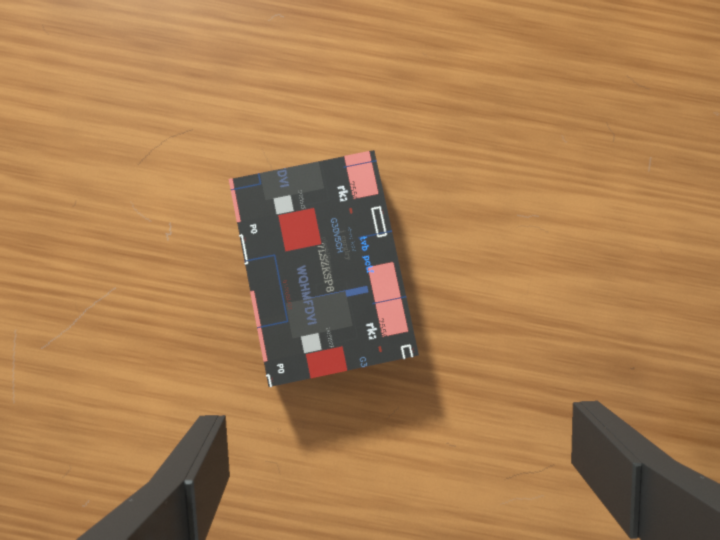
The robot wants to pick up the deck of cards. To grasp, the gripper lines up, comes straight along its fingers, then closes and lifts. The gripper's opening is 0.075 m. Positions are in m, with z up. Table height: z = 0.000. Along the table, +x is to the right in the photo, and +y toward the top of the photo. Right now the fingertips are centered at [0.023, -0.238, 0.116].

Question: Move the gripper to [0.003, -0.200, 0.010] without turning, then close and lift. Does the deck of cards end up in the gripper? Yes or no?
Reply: Yes
